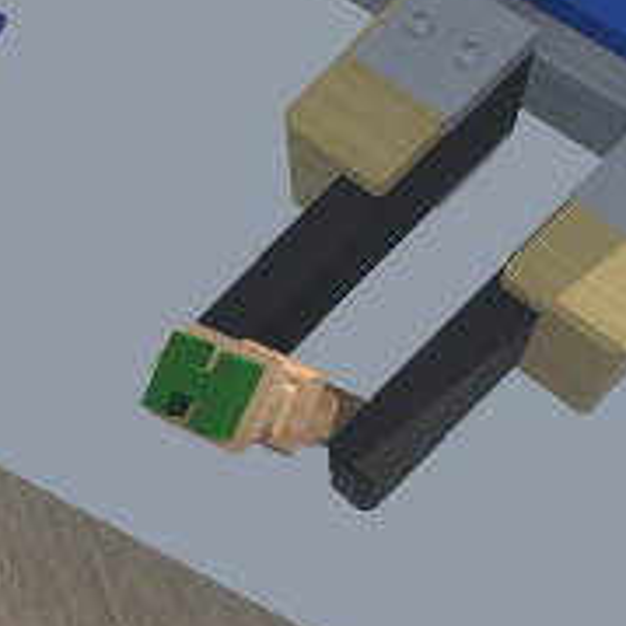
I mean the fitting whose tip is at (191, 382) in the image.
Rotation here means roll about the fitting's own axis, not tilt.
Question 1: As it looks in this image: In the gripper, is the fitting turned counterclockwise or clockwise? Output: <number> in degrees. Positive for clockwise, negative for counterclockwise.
-15
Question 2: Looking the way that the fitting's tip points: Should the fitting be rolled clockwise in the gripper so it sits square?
no
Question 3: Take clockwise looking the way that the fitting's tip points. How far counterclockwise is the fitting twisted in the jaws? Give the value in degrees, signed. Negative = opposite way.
-15
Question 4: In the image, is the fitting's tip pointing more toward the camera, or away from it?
toward
